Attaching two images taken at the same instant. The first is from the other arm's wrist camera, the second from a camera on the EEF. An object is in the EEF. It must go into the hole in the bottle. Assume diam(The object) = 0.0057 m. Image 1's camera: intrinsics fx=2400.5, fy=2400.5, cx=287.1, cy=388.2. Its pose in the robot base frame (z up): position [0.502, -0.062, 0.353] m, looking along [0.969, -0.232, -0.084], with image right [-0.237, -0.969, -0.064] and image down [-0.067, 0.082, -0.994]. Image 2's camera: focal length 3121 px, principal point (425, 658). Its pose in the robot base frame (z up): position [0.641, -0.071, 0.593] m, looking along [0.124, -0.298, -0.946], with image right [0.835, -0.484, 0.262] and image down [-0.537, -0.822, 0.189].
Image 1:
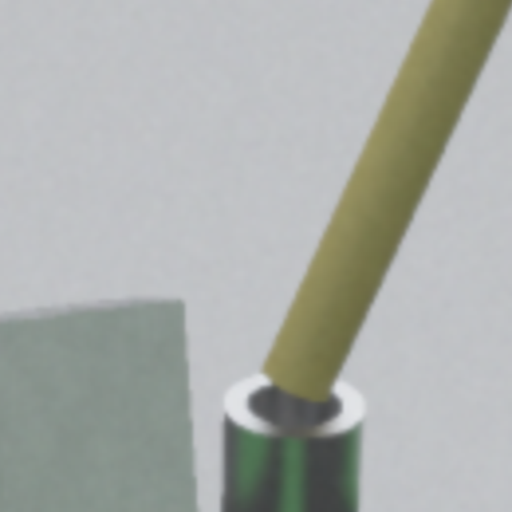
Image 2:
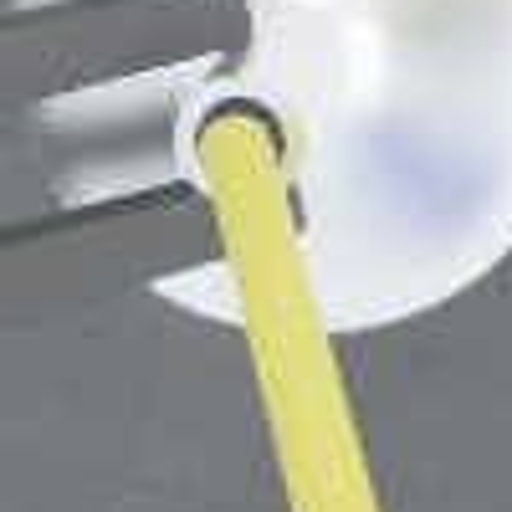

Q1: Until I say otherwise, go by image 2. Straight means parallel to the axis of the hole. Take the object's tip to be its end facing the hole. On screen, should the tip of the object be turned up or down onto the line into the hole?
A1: down

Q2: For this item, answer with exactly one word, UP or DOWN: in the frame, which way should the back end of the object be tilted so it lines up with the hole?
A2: UP

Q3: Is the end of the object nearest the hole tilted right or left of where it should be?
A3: left

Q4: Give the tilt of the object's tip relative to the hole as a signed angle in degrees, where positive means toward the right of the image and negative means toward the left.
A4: -16°

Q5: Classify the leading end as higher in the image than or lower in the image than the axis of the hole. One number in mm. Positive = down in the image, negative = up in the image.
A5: 0.0
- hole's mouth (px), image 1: (294, 404)
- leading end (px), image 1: (294, 384)
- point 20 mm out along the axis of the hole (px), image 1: (304, 166)
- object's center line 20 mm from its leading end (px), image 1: (402, 151)
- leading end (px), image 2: (234, 146)
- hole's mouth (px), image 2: (240, 141)
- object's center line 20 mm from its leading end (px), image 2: (272, 282)
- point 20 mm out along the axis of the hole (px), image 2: (201, 202)
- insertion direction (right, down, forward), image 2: [0.09, -0.39, 0.92]
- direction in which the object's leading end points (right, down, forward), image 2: [-0.19, -0.65, 0.73]
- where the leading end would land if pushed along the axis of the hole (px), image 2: (238, 140)
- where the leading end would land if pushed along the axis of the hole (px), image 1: (293, 405)
